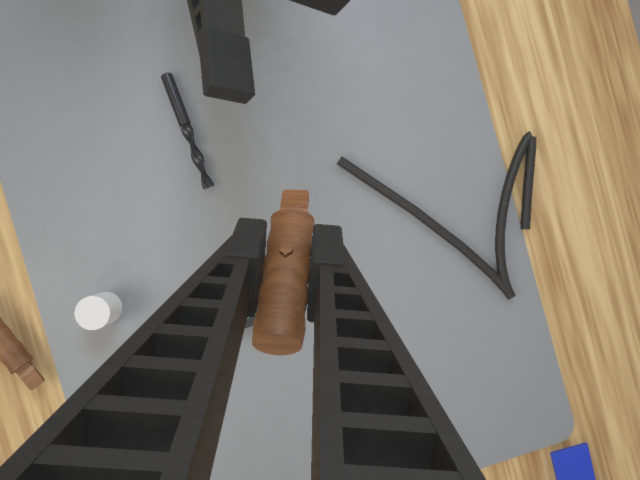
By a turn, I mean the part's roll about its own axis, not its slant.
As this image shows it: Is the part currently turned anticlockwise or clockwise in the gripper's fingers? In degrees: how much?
5.1 deg anticlockwise

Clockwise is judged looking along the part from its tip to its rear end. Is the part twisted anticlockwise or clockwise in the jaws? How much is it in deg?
5.1 deg clockwise
